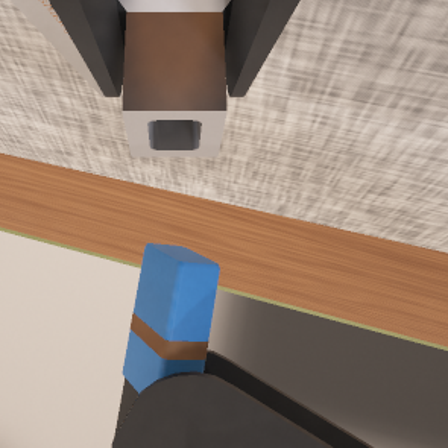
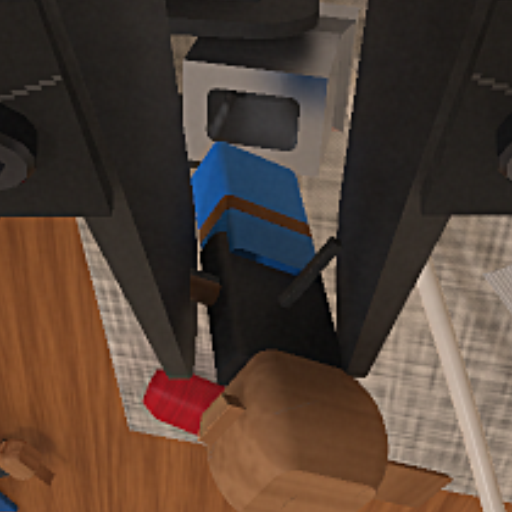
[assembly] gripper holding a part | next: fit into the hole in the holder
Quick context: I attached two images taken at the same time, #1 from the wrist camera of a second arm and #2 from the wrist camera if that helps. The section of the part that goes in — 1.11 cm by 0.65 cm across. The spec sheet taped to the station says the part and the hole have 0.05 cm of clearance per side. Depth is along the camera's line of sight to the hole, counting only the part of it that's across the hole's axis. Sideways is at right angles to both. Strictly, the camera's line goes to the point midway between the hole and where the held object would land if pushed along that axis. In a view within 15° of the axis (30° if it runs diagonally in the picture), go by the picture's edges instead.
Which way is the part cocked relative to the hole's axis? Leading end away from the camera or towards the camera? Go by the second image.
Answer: Towards
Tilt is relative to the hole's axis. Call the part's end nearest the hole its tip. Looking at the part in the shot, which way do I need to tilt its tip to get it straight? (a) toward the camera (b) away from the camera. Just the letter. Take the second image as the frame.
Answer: b
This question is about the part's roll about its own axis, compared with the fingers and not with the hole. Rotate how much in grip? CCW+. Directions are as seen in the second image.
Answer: +32°
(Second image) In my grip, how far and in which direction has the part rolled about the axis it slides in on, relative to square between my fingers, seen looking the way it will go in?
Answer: 32° clockwise
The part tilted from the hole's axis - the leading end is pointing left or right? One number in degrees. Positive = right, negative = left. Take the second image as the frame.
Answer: -21
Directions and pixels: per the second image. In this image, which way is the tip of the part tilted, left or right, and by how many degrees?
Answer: Left, 21 degrees
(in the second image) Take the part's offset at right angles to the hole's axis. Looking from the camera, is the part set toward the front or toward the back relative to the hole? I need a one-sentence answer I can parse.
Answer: It is set toward the front.
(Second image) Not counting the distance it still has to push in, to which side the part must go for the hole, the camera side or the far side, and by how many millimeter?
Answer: To the far side, 1.6 mm.
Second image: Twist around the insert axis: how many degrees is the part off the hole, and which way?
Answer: 29°, clockwise
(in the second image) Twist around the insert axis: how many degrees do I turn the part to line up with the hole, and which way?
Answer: 29°, counterclockwise
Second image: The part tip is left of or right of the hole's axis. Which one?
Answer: Right
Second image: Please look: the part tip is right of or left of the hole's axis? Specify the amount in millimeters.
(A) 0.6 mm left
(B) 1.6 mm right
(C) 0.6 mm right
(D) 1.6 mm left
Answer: B
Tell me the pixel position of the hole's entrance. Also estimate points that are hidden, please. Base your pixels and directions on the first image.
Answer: x=174, y=136
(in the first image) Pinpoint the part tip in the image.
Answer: x=181, y=253
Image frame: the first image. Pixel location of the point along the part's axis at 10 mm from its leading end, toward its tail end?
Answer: x=168, y=330
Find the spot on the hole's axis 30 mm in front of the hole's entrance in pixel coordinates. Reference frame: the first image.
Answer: x=174, y=370
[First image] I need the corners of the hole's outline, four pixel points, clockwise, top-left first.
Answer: x=147, y=120, x=202, y=120, x=198, y=150, x=150, y=150
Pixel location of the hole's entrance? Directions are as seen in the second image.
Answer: x=252, y=120
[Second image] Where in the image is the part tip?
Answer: x=243, y=174
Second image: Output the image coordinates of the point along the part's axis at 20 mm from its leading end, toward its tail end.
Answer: x=268, y=301
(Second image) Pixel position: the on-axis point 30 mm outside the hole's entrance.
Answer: x=197, y=243
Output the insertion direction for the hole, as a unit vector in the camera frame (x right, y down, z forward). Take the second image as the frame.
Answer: [0.18, -0.62, 0.76]
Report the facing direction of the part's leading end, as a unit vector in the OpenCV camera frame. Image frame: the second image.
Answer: [-0.14, -0.76, 0.63]
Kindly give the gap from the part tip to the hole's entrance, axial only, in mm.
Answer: 16.1 mm
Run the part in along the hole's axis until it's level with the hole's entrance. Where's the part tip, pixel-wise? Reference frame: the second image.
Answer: x=268, y=115
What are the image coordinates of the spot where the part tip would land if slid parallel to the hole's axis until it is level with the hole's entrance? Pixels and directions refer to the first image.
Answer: x=180, y=141
